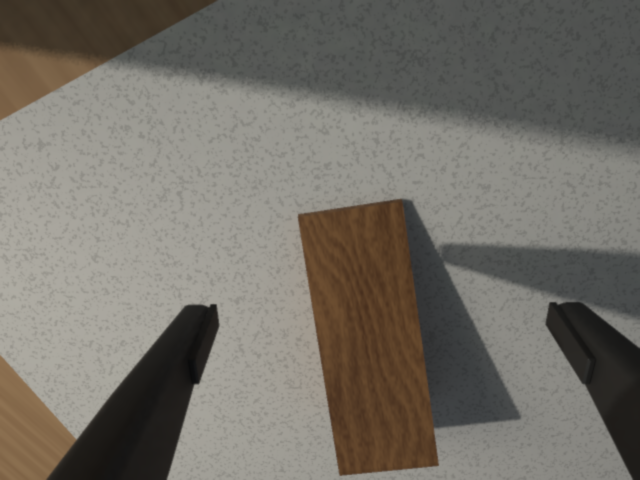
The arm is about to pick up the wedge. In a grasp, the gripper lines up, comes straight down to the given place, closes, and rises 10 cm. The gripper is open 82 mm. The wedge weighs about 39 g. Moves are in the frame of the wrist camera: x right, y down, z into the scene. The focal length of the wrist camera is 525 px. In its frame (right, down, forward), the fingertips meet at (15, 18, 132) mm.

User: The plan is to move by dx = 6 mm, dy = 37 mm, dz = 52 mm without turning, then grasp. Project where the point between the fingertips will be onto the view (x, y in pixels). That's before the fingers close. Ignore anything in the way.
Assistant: (381, 398)

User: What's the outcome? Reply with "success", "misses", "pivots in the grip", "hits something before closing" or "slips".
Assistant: misses

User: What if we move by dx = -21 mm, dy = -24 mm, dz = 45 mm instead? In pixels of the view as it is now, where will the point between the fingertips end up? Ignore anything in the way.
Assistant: (303, 224)
